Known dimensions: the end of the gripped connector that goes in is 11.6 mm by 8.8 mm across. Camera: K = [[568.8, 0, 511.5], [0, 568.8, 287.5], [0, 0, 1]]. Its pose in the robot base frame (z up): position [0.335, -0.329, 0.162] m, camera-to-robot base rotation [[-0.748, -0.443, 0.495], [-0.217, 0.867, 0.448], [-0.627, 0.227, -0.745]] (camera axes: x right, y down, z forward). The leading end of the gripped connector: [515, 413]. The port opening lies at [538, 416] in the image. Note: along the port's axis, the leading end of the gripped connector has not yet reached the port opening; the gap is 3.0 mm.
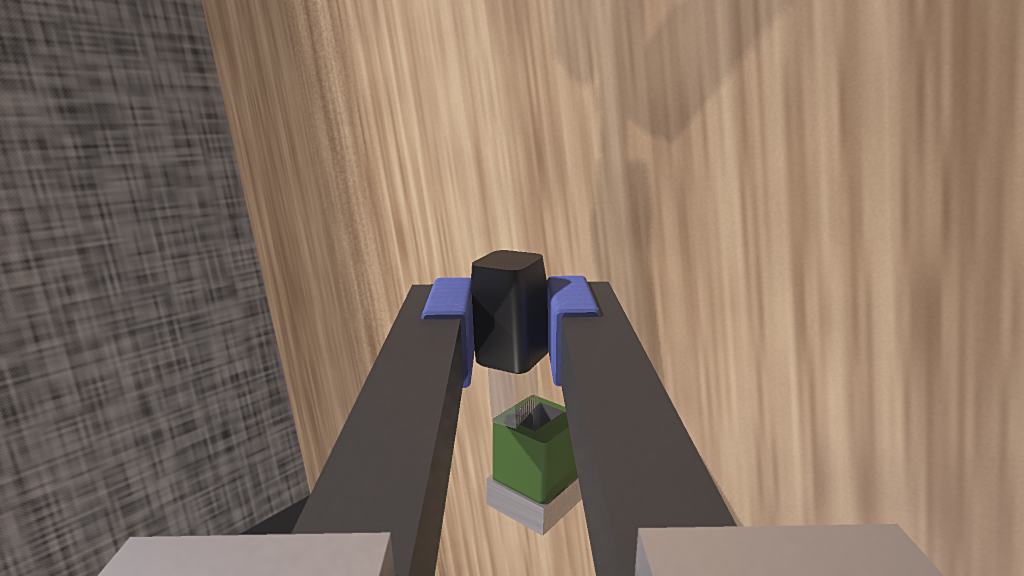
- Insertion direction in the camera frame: [-0.01, 0.95, 0.30]
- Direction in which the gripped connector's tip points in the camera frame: [0.05, 0.94, 0.34]
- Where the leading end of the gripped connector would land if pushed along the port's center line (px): [515, 424]
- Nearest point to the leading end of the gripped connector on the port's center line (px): [538, 405]
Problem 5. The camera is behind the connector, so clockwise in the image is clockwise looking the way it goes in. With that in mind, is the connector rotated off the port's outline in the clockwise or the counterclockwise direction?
It's rotated off in the counterclockwise direction.
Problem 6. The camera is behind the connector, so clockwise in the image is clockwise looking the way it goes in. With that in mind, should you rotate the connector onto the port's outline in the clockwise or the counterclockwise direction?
Rotate it in the clockwise direction.
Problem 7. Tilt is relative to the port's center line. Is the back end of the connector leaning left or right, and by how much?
Left, 3°
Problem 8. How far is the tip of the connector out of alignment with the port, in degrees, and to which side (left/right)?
3 degrees, right
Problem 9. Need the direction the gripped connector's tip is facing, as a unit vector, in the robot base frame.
[-0.28, 0.96, -0.07]
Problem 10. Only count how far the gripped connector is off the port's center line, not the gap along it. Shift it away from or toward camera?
Away
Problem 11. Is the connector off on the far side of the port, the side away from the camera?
No
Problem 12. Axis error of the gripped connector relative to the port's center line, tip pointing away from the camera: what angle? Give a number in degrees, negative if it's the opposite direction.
2
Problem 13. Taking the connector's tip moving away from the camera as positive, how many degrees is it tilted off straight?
2°
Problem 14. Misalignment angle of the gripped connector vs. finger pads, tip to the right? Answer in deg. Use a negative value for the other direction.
2
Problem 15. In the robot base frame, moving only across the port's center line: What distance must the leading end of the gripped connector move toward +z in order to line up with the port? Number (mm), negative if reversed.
-6.7
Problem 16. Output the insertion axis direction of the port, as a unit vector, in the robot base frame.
[-0.27, 0.96, 0.00]
